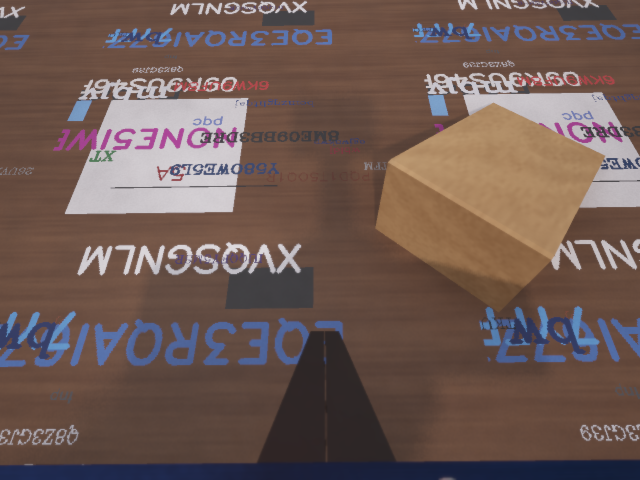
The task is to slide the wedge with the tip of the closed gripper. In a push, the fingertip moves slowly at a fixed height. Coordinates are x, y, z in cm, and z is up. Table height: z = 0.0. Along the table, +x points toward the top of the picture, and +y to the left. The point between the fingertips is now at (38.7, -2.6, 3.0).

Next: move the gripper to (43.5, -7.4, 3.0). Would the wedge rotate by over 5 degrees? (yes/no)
no

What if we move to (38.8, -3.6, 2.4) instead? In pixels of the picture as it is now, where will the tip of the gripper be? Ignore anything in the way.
(360, 347)

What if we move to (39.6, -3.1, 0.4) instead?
(338, 341)

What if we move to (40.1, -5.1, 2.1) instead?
(404, 306)
